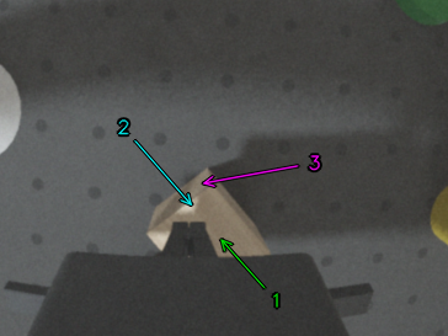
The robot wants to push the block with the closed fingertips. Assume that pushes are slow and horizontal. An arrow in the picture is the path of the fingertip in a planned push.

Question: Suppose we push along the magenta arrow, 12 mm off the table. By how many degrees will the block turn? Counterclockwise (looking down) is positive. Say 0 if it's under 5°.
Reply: 39
